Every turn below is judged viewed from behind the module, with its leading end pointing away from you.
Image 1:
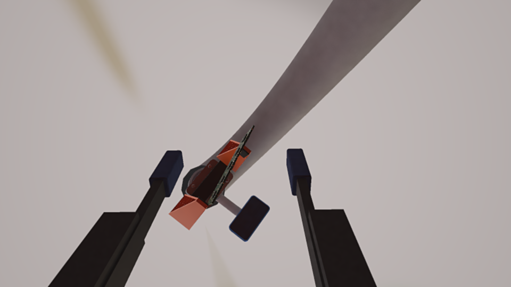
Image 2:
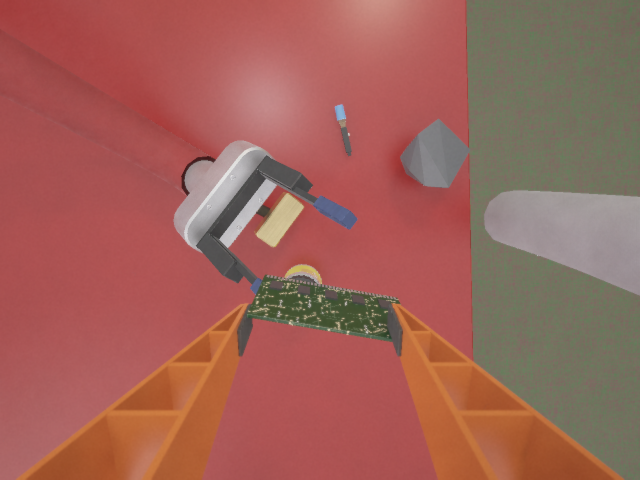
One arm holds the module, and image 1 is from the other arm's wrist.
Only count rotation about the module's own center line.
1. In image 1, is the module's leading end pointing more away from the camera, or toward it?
Toward

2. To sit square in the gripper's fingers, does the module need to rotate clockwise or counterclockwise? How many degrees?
Counterclockwise, 11°

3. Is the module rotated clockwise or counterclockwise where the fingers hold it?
Clockwise

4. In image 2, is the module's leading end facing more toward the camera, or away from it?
Away
